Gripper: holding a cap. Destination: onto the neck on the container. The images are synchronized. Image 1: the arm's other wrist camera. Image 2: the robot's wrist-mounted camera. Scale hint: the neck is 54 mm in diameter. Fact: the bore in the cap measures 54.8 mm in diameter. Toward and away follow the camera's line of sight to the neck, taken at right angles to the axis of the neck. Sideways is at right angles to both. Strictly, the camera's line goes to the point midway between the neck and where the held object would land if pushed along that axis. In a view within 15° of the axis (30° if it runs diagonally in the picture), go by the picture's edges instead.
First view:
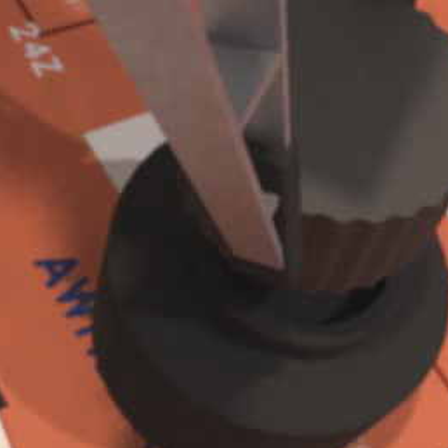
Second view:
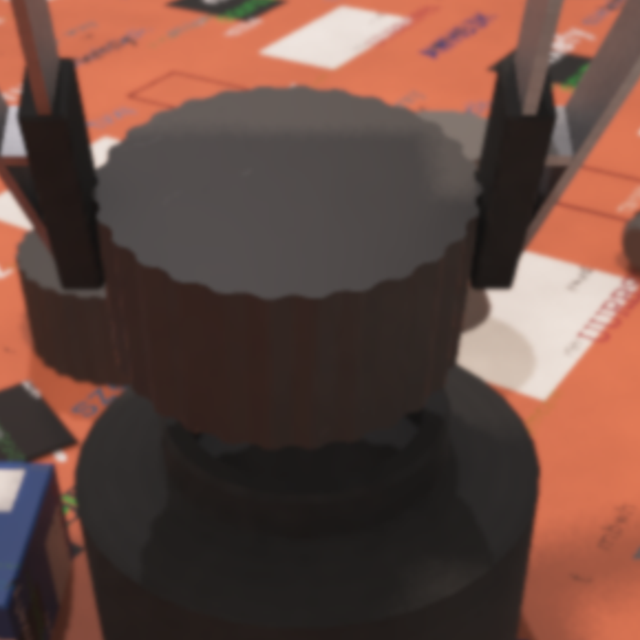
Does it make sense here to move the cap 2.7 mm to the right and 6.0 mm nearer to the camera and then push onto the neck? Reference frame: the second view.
No. That move goes the wrong way. Tilt the cap's upper end 6.4 degrees further from the camera, pivoting on its bottom. Move the cap 2.7 mm to the right and 6.0 mm further from the camera. Then push it straight on.
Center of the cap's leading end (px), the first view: (312, 173)
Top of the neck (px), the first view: (305, 239)
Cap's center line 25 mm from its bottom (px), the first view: (337, 101)
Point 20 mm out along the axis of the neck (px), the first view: (332, 196)
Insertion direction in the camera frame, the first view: [-0.32, 0.39, 0.86]
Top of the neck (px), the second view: (304, 403)
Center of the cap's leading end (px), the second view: (286, 327)
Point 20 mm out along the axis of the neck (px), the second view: (302, 309)
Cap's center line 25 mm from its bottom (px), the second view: (286, 199)
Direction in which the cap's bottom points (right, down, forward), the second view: [0.00, 0.68, 0.73]
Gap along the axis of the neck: 20.3 mm
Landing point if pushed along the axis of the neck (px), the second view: (290, 423)
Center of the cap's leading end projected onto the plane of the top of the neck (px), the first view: (286, 219)

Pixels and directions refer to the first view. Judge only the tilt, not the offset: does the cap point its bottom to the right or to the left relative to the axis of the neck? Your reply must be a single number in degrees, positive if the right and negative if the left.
6.2

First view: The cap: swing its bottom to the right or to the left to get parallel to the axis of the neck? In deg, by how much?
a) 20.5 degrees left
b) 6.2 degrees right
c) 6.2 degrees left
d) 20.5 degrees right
c
